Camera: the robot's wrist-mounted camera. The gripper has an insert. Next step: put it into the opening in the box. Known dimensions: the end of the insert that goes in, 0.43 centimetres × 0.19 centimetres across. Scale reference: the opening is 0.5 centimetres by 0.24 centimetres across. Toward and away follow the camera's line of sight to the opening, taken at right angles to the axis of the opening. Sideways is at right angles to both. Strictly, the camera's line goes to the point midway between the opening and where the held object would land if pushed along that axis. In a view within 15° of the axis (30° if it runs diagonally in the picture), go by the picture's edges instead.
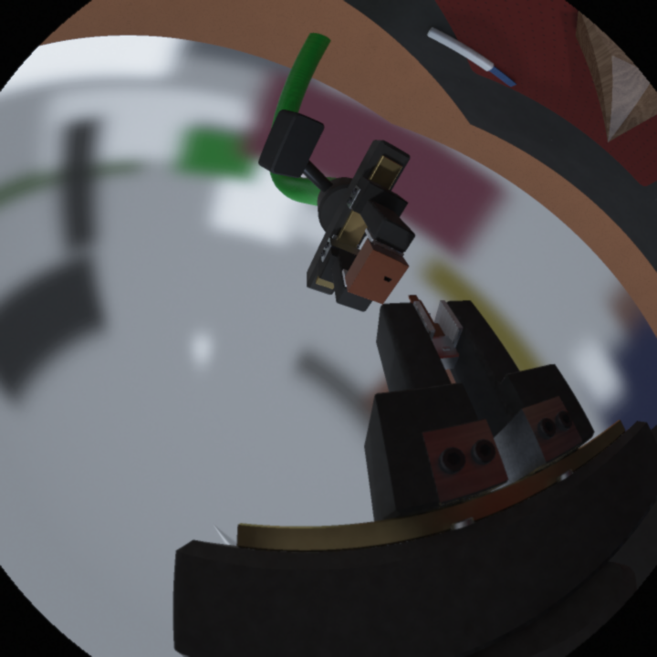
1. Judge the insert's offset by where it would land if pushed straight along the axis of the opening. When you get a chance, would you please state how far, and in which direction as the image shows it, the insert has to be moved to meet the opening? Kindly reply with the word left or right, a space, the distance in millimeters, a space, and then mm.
left 8 mm
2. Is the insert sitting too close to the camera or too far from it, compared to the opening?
Too close
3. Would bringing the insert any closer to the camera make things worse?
Yes
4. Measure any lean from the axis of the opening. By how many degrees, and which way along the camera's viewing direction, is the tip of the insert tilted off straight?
2° away from the camera
